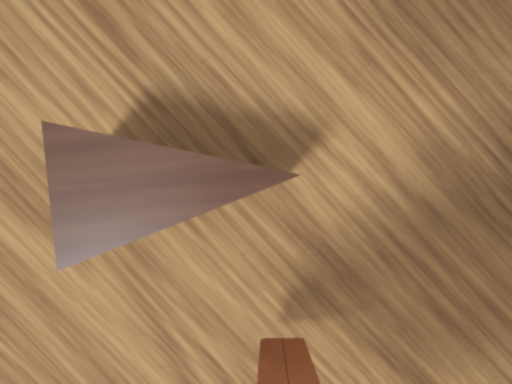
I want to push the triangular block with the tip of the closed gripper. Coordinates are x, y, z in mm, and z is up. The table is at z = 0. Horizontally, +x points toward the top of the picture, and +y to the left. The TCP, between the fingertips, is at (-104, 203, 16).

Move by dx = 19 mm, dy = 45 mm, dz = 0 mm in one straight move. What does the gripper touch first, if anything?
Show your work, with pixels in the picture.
Path of the gripper's tip: (281, 346) to (149, 290)
Height above the table: 16 mm to 16 mm
Nothing is in the way.
Answer: Nothing
